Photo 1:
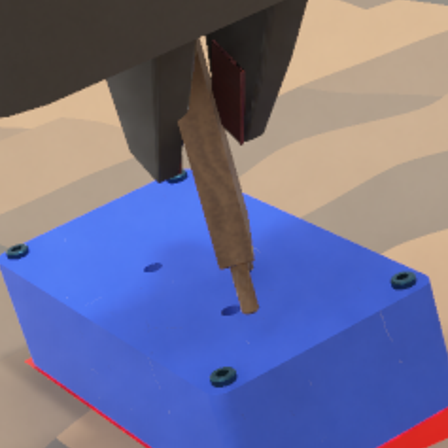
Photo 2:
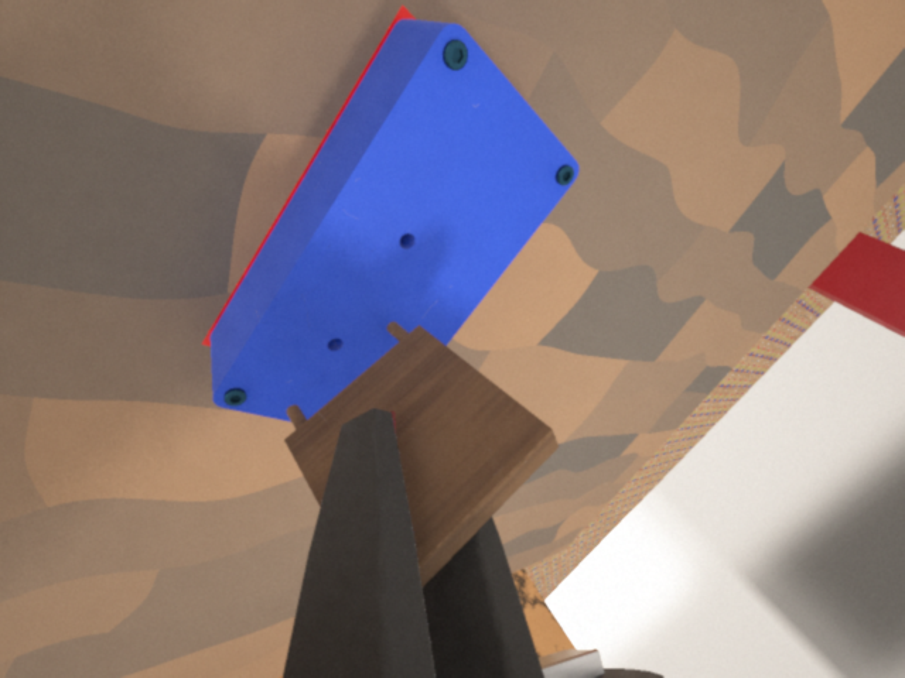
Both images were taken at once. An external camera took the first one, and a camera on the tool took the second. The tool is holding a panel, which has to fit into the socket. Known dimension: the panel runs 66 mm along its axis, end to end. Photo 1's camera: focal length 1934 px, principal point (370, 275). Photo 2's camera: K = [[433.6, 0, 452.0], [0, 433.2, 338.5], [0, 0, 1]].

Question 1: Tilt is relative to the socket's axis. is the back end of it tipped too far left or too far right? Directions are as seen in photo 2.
right
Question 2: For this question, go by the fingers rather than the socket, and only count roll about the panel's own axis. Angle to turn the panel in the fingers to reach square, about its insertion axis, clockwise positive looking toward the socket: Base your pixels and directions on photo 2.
-26°
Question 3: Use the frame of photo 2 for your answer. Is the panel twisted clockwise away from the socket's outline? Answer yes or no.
Yes
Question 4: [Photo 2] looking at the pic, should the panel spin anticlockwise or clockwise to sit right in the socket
anticlockwise
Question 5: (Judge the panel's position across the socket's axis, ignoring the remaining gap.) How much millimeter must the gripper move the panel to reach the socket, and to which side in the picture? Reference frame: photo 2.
17 mm to the right
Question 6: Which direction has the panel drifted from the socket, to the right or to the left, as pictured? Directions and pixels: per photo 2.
It has drifted to the left.
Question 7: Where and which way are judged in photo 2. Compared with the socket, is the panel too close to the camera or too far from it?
Too far
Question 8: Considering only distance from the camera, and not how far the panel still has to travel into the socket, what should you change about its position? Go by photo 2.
Move it closer to the camera
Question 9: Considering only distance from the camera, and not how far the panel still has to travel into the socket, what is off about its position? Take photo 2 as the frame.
It is too far from the camera
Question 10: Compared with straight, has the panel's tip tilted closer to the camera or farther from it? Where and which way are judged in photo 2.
Farther from the camera.
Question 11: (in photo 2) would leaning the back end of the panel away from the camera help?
yes
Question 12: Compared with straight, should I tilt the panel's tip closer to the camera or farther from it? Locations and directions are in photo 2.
Closer to the camera.
